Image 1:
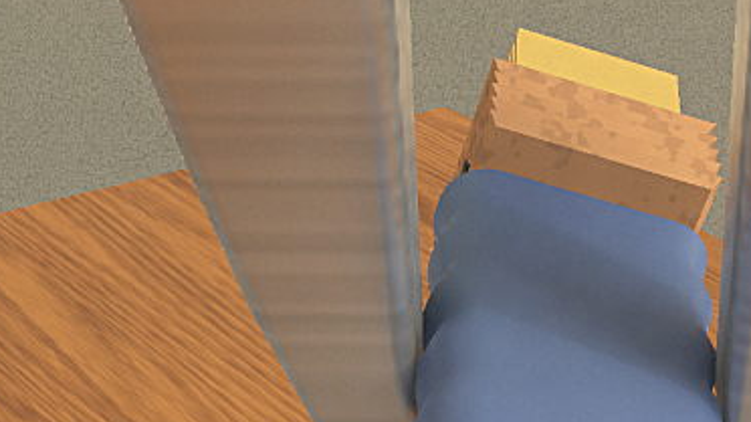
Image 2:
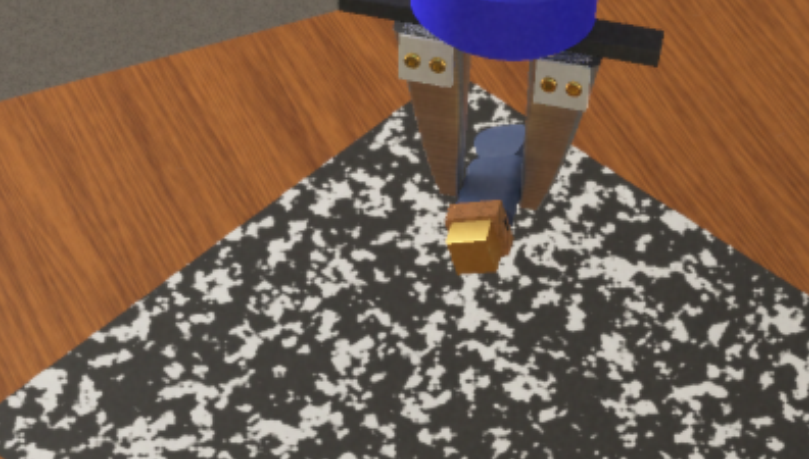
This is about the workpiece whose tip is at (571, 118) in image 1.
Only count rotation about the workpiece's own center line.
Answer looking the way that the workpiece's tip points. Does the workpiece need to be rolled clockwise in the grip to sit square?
No

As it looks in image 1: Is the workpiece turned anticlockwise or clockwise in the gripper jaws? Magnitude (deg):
Clockwise, 18°

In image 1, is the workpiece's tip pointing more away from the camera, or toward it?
Away

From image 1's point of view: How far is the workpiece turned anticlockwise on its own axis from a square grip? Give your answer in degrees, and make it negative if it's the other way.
-18
